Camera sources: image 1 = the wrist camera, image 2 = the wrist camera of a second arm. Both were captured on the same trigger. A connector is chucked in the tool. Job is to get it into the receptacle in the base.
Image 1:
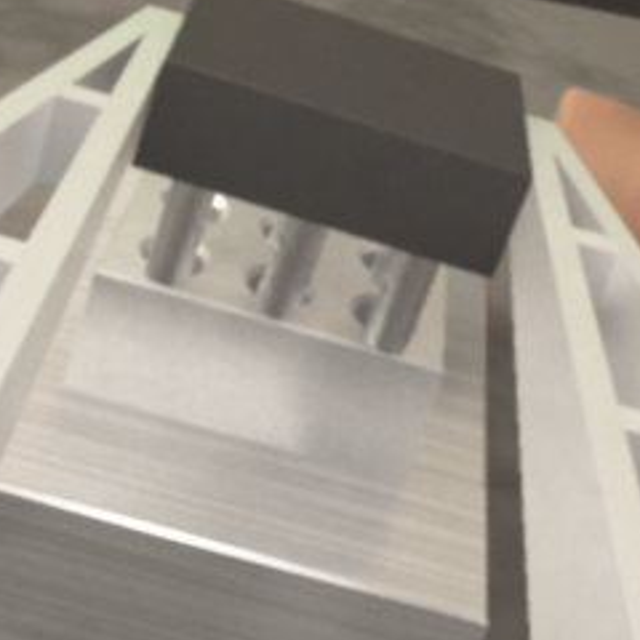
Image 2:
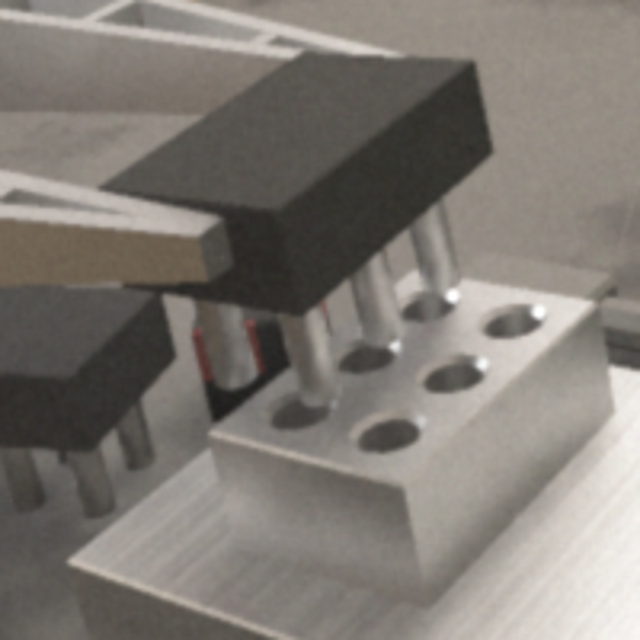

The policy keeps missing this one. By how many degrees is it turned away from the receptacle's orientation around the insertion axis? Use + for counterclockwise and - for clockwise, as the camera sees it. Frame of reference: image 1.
2°
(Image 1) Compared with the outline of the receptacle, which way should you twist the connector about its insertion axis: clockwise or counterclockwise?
Twist it clockwise.
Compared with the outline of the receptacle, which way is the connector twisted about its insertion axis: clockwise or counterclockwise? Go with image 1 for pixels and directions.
It's twisted counterclockwise.
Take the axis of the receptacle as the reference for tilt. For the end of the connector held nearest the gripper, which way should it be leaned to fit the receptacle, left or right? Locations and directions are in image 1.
left
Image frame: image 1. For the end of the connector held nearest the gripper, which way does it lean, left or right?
right
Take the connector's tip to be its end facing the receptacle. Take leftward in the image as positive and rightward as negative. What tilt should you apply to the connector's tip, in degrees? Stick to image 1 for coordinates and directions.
-2°
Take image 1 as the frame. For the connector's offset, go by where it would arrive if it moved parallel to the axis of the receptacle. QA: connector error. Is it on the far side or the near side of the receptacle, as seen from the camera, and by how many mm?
Near side, 9.0 mm
